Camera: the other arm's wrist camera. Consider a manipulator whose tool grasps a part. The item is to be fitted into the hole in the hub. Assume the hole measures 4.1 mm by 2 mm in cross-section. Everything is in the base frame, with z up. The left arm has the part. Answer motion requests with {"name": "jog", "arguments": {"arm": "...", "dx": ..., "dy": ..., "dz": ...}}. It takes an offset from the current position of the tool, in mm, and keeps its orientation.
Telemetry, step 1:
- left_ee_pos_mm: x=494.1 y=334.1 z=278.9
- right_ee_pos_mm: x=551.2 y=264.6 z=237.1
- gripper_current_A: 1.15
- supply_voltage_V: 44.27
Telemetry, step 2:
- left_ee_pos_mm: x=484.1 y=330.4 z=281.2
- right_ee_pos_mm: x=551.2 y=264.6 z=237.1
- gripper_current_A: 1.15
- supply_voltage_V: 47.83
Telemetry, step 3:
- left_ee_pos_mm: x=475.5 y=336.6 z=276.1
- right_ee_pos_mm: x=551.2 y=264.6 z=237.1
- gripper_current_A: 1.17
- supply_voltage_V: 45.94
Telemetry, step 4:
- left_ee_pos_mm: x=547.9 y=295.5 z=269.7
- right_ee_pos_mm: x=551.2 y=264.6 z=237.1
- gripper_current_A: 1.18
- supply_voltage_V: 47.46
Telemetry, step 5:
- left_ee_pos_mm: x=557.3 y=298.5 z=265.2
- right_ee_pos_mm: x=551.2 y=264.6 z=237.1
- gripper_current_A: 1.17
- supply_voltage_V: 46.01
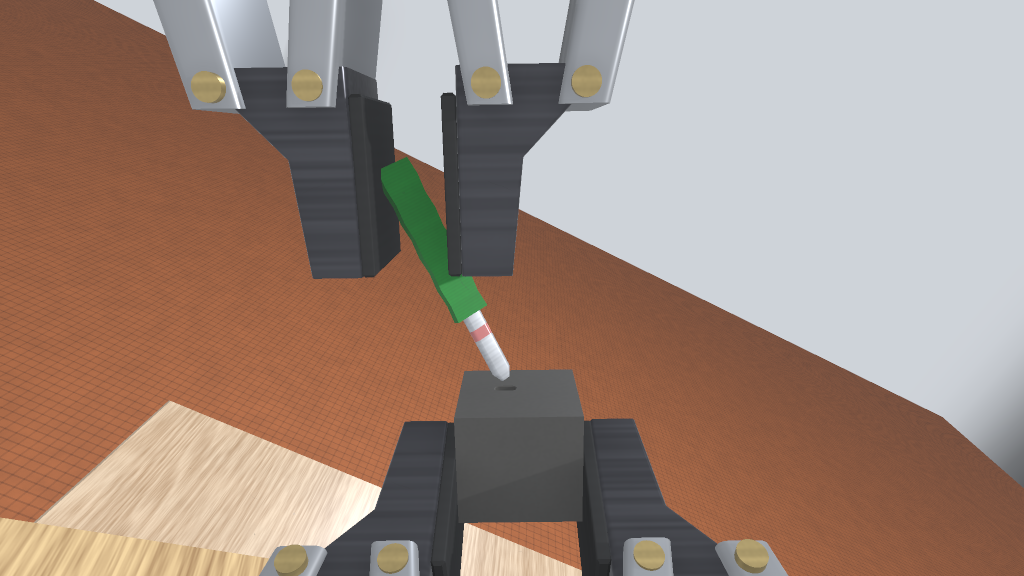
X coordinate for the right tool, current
551.2
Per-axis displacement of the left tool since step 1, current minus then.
x=63.2 y=-35.6 z=-13.7
